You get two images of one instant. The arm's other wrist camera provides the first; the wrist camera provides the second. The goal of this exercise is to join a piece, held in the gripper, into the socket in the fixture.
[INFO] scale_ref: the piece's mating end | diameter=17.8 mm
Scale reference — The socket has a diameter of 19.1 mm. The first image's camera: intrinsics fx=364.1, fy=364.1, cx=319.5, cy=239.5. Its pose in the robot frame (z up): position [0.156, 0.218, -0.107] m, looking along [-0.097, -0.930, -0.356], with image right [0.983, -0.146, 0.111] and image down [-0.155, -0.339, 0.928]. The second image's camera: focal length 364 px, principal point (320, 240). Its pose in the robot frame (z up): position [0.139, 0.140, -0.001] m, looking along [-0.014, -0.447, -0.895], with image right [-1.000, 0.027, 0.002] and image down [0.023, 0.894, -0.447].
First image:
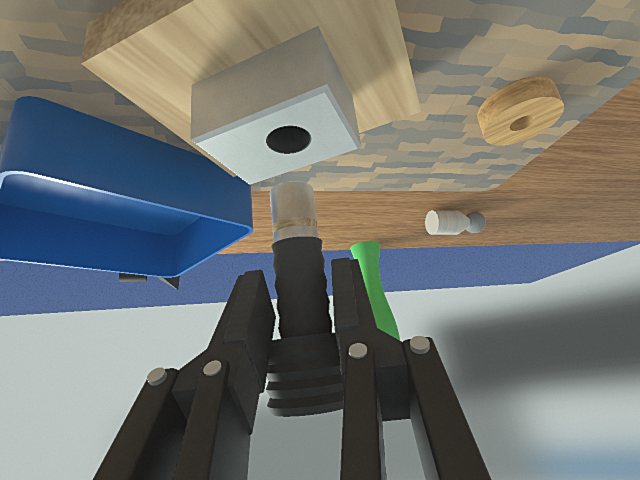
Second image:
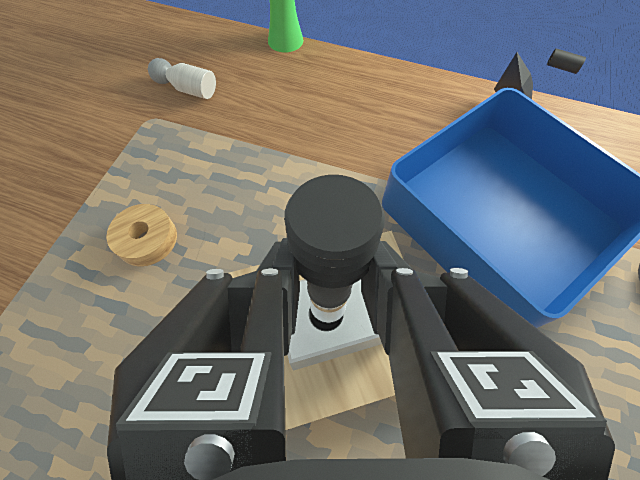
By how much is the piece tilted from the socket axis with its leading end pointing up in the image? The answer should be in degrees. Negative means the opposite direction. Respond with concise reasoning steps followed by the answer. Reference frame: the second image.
Leading end at (328, 305)
50 mm back along its center line: (331, 258)
If it were straight, that would be at (331, 268)
The difference has a component of 9.5 px up in the image
At about 2.42 px/mm, that's 9.5 / 2.42 = 3.9 mm
Its tail end leans asin(3.9 / 50) = 4° that way, so its leading end points down in the image
Answer: -4
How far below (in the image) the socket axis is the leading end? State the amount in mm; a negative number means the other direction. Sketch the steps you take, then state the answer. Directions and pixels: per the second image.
Leading end at (328, 305), socket at (326, 313)
Gap along the axis ≈ 26.3 mm
Pushed straight in, it lands at (327, 318)
Its miss has a component of 5.1 px down in the image
Scale that way ≈ 1.74 px/mm
Offset = 5.1 / 1.74 = 2.9 mm
Answer: 2.9
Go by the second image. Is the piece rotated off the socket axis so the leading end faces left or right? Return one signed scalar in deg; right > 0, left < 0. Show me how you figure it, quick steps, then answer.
Leading end at (328, 305)
50 mm back along its center line: (331, 258)
If it were straight, that would be at (331, 268)
The difference has a component of 0.5 px right
At about 2.62 px/mm, that's 0.5 / 2.62 = 0.2 mm
Its tail end leans asin(0.2 / 50) = 0° that way
Answer: 0
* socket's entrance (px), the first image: (288, 140)
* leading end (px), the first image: (291, 190)
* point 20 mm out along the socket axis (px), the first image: (292, 180)
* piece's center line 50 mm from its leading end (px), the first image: (304, 314)
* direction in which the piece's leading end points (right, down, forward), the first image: [-0.12, -0.95, 0.28]
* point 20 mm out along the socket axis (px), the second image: (326, 303)
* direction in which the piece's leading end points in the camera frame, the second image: [-0.01, 0.52, 0.86]
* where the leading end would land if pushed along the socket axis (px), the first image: (286, 136)
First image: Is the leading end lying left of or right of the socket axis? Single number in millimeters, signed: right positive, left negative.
-1.0
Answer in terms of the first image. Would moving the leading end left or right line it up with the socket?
right
